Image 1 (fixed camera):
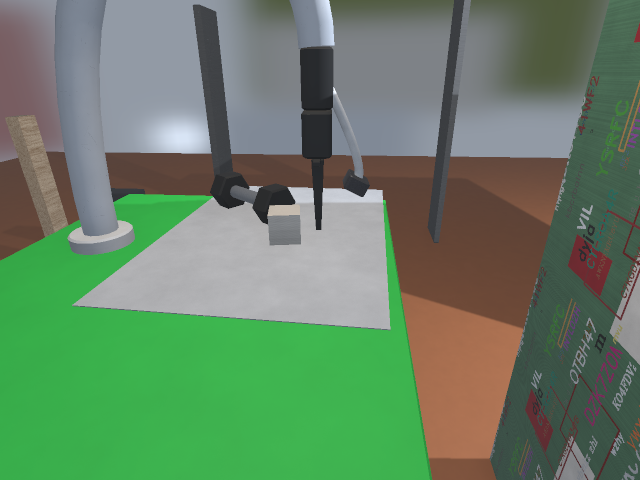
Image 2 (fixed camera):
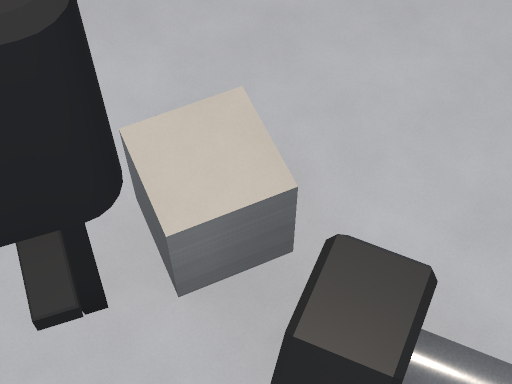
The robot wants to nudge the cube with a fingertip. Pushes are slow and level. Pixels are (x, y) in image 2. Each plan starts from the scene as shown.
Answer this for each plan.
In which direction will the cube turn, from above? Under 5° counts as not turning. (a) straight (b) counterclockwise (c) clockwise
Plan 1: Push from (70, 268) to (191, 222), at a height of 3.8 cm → b
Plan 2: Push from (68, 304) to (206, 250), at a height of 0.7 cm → b
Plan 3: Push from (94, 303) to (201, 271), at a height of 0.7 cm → b
